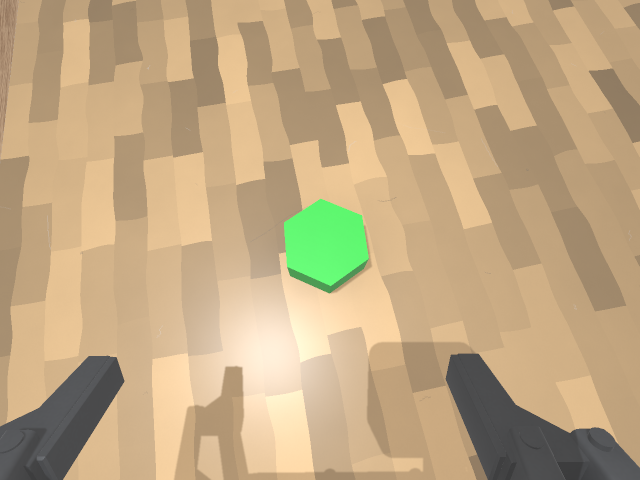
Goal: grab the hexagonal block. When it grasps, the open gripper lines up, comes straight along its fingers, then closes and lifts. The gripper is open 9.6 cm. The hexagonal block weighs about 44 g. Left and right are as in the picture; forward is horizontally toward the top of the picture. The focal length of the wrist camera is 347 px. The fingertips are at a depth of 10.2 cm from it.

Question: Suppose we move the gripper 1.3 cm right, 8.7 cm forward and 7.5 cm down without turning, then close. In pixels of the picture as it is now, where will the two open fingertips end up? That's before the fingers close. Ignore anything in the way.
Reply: (241, 207) and (405, 206)

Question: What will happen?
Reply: The fingers miss it, and close on air.

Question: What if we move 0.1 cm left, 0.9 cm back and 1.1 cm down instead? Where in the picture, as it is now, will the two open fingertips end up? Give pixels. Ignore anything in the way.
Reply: (130, 398) and (435, 395)

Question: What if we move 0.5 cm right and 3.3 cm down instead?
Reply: (181, 367) and (430, 365)

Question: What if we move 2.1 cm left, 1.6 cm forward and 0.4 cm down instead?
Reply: (72, 314) and (371, 312)

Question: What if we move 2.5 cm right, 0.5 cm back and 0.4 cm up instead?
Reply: (201, 386) and (546, 384)

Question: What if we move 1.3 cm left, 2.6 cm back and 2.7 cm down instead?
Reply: (111, 448) and (392, 446)

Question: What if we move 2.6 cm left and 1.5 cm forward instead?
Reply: (46, 318) and (358, 316)

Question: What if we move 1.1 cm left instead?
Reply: (84, 368) and (410, 366)

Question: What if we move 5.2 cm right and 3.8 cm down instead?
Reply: (302, 366) and (543, 365)
